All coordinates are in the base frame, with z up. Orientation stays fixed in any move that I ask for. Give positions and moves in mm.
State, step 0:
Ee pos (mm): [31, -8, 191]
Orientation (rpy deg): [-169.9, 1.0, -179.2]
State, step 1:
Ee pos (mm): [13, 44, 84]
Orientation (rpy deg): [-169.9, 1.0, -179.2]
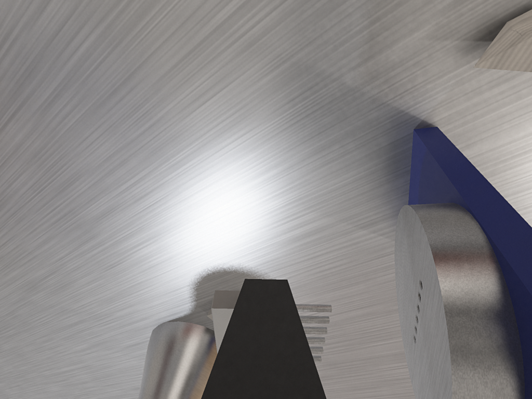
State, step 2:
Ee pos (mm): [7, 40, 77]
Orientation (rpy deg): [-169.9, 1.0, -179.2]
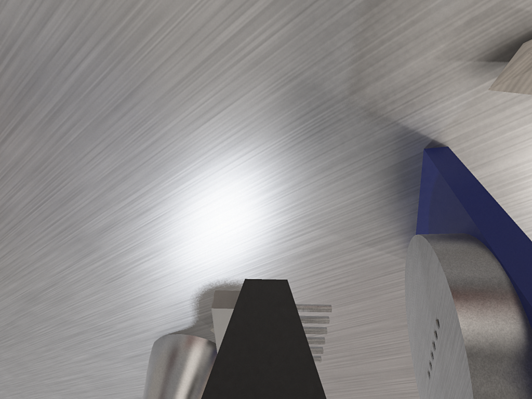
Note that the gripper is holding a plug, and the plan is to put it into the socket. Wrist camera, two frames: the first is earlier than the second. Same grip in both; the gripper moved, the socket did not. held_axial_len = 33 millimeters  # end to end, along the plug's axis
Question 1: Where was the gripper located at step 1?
[13, 44, 84]

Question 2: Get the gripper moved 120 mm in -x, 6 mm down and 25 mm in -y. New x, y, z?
[-113, 15, 71]
